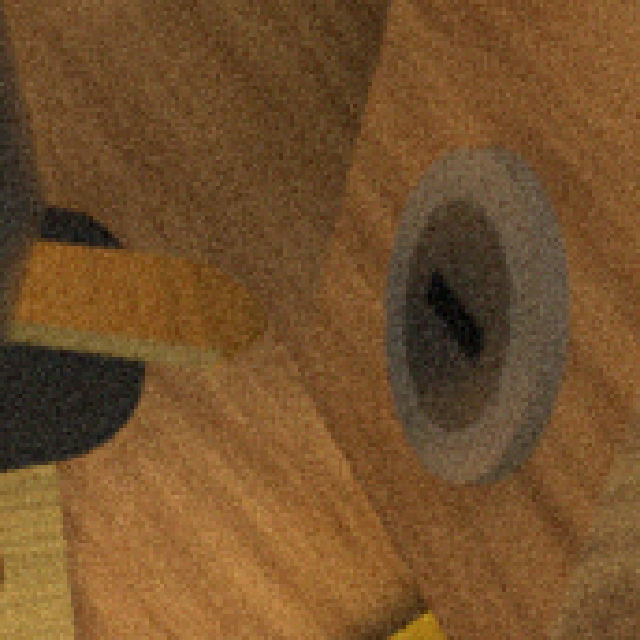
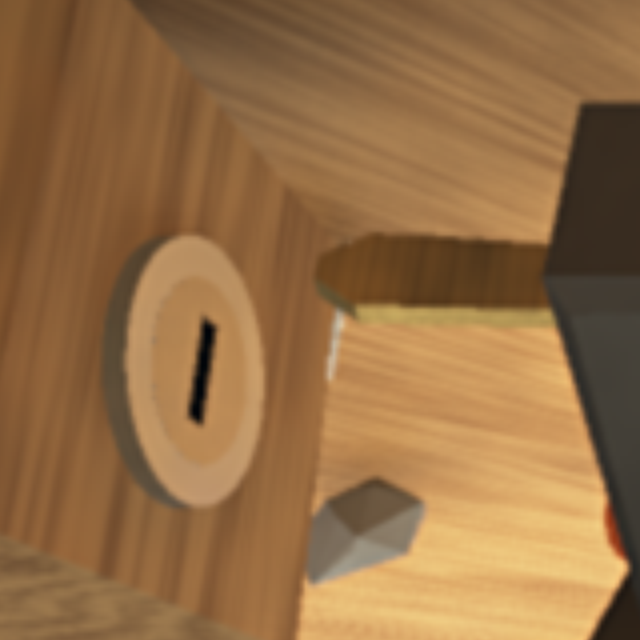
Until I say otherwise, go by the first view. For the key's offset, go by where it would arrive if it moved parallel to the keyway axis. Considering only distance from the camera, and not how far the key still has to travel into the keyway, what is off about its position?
It is too far from the camera
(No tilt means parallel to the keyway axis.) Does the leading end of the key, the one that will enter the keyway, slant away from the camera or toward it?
away
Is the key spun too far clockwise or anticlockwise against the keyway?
clockwise
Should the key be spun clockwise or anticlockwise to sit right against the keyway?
anticlockwise
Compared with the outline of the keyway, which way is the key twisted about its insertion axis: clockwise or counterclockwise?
It's twisted clockwise.
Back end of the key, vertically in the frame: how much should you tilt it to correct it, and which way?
8°, down
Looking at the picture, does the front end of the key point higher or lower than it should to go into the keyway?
lower
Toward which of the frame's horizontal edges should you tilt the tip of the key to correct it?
Toward the top edge
